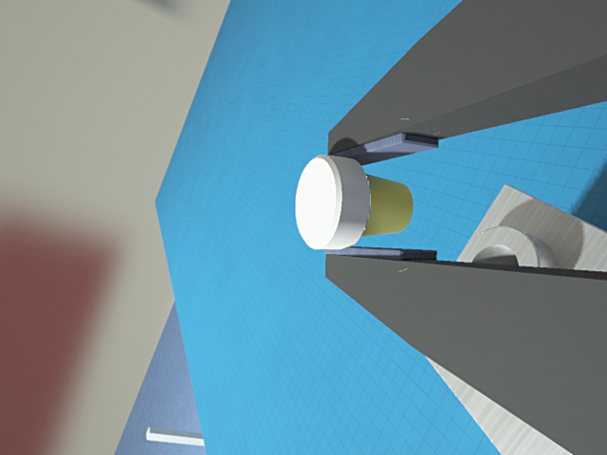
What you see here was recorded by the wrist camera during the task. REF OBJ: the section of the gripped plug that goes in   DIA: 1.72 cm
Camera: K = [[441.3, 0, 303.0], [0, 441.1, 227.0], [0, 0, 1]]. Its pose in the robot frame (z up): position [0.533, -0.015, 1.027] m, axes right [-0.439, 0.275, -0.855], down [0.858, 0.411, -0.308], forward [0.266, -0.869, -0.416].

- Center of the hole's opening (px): [491, 273]

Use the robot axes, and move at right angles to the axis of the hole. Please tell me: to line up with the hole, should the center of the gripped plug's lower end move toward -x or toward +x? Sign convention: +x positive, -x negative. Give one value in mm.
+5

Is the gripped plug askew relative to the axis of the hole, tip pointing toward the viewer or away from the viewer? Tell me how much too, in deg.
4.1° away

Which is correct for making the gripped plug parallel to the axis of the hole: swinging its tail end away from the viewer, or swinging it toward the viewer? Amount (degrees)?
4.1° away

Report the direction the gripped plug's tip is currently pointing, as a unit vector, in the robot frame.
[-0.24, -0.12, -0.96]

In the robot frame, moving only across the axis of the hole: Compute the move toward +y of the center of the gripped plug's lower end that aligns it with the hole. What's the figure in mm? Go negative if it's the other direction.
+12

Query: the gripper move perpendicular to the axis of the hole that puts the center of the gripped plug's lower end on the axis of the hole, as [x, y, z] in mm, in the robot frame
[4.8, 12.1, 0.0]
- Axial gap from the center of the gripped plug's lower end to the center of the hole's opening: 32 mm
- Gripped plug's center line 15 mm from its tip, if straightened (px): [353, 189]
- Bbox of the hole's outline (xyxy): [467, 244, 519, 303]

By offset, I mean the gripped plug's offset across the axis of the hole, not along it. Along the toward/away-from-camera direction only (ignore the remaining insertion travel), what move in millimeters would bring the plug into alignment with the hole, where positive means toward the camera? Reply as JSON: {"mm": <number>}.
{"mm": 11}

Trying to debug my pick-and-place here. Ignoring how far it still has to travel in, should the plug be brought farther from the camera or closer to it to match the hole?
Closer
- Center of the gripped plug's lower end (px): [396, 207]

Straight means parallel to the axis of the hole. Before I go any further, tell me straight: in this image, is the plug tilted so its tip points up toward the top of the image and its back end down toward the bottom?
Yes

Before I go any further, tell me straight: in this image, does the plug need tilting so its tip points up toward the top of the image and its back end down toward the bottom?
No
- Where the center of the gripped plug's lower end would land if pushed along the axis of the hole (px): [475, 241]

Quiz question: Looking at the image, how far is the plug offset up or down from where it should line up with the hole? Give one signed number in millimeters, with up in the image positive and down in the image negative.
+7 mm
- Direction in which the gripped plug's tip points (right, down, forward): [0.90, 0.04, 0.44]

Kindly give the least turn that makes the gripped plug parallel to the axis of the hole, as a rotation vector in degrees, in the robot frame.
[7, -14, 0]
